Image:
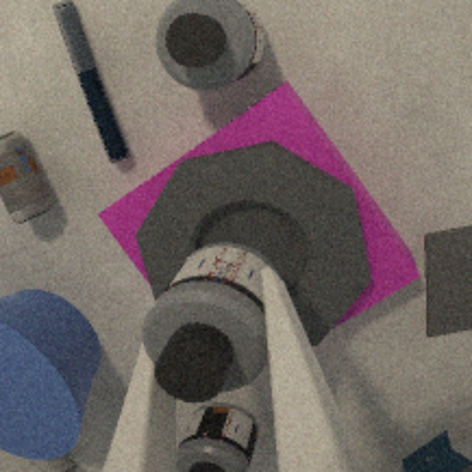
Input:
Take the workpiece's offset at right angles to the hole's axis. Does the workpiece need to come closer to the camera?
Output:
Yes.
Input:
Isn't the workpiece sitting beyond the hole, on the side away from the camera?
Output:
Yes
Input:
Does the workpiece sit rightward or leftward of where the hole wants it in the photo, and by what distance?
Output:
Leftward, 2 mm
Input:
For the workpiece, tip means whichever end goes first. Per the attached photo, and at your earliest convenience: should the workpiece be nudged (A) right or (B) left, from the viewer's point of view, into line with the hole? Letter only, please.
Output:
A
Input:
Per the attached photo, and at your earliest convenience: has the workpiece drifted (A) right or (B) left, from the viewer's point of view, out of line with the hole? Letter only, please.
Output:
B
